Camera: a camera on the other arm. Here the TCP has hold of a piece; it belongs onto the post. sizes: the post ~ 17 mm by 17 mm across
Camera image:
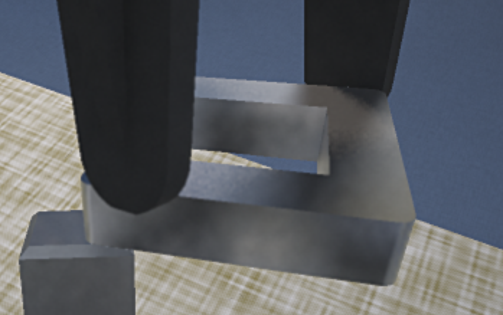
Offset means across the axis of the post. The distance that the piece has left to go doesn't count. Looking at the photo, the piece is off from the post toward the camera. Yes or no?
No

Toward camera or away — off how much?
2.2 mm away from the camera.

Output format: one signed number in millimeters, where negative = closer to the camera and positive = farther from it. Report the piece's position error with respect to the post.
2.2

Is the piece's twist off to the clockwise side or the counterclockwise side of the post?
clockwise

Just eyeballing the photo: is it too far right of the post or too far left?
It's too far right.

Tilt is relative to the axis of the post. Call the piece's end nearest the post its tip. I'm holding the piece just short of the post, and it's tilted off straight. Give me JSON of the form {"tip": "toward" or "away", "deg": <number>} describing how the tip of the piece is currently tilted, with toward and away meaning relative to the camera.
{"tip": "away", "deg": 12}

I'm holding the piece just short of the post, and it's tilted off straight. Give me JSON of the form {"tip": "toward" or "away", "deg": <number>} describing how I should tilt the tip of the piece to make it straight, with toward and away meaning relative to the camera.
{"tip": "toward", "deg": 12}

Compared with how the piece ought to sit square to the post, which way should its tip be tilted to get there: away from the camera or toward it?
Toward it

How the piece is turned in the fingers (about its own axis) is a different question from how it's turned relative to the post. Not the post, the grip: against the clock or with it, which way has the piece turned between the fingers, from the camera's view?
against

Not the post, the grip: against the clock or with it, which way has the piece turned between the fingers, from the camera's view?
against
